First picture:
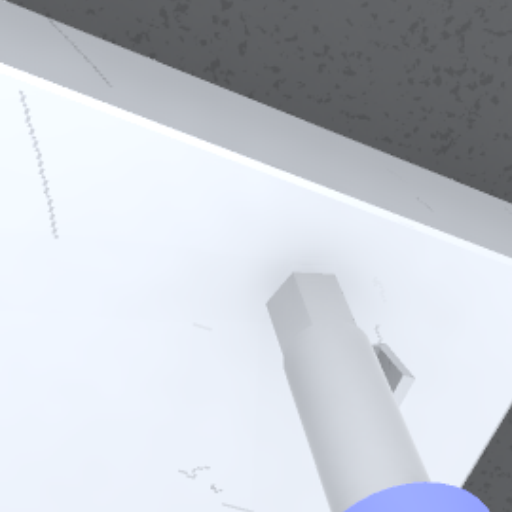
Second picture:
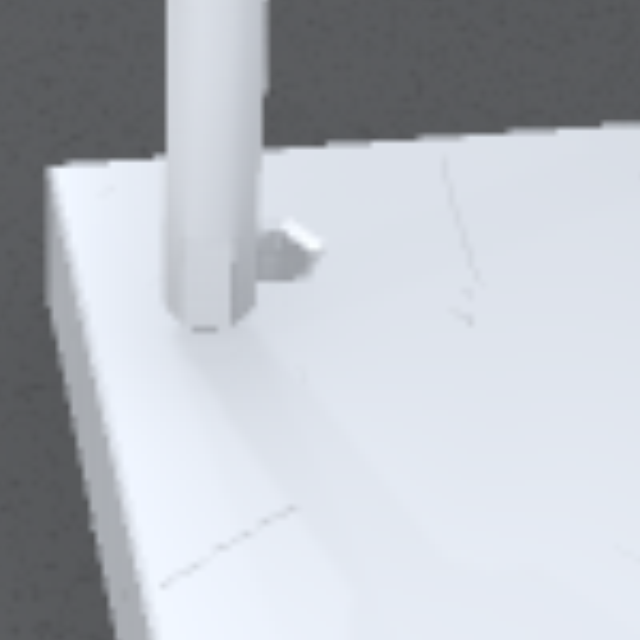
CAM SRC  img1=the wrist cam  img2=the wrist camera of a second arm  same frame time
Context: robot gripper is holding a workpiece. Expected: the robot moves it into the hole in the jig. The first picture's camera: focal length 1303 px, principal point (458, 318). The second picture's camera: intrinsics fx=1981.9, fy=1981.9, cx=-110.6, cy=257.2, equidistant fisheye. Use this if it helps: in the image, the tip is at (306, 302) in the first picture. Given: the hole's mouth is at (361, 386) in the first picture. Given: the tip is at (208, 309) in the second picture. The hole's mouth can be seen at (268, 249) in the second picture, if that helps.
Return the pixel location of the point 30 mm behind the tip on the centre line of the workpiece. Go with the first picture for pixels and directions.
(380, 495)
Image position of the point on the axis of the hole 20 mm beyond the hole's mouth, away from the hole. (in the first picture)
(389, 503)
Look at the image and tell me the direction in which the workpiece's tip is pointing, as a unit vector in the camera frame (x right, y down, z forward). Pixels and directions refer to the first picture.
[-0.29, -0.54, 0.79]
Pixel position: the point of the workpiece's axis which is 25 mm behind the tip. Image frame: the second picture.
(215, 64)
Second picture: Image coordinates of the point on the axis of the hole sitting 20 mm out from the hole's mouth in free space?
(282, 75)
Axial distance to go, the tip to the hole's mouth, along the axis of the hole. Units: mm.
1.5 mm
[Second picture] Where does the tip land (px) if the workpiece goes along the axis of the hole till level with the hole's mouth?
(207, 322)
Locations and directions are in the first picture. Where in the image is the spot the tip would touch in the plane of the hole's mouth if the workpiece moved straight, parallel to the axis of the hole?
(305, 294)
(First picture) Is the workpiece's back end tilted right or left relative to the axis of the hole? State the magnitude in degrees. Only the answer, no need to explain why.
right, 5°
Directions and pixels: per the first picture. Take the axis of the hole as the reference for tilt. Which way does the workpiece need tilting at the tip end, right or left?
Right
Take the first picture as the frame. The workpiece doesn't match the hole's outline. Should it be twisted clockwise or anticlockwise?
anticlockwise
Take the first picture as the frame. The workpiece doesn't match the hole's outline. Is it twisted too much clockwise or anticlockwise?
clockwise
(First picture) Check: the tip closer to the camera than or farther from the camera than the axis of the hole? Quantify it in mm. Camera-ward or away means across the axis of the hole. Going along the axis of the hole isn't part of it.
closer, 12.5 mm
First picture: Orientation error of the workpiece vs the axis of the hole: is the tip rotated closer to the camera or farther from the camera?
closer
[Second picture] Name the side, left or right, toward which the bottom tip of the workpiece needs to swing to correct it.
left
